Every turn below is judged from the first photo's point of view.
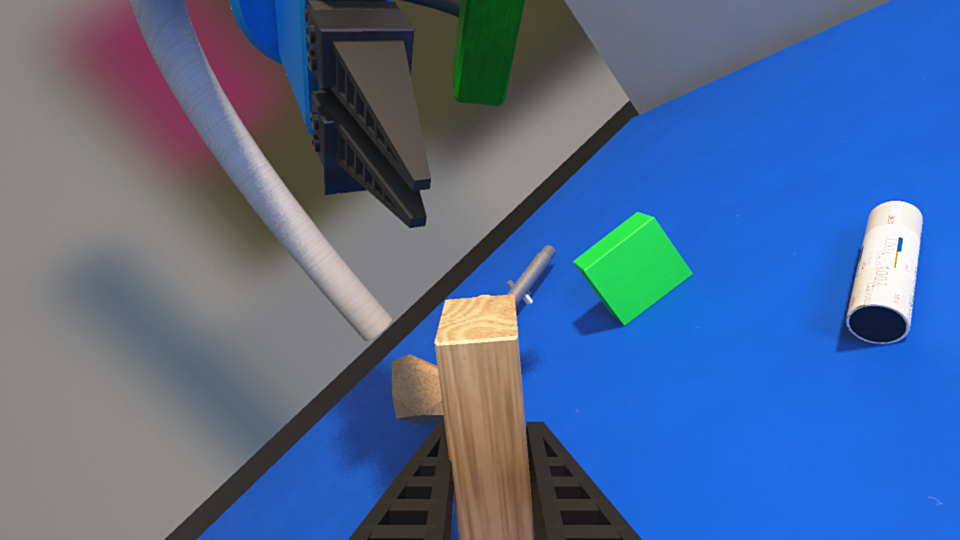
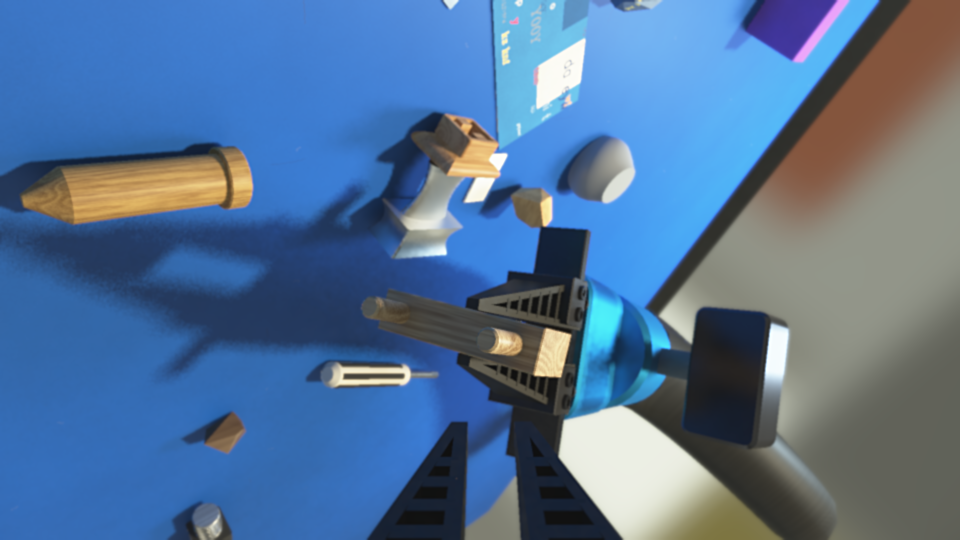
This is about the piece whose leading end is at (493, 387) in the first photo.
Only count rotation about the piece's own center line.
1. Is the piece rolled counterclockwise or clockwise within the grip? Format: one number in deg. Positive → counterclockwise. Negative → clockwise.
+5
